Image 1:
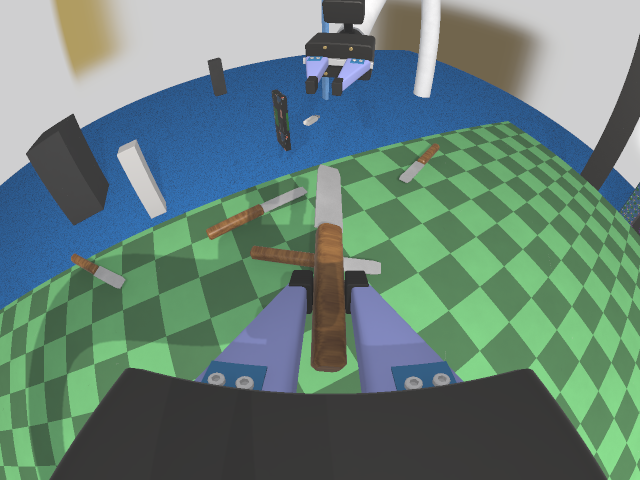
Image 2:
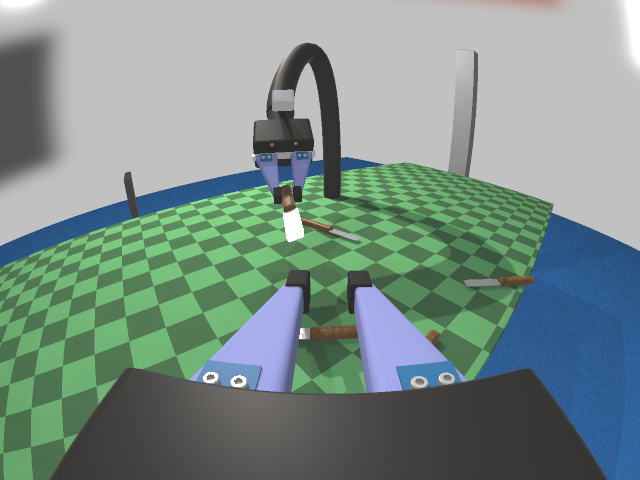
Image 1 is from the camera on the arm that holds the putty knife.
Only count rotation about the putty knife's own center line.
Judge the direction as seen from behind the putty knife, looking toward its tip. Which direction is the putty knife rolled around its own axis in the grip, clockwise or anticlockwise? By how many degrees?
19 degrees clockwise

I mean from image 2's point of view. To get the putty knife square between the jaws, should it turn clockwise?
Yes

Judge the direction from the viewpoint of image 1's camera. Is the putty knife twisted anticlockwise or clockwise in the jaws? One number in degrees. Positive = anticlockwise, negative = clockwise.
-19
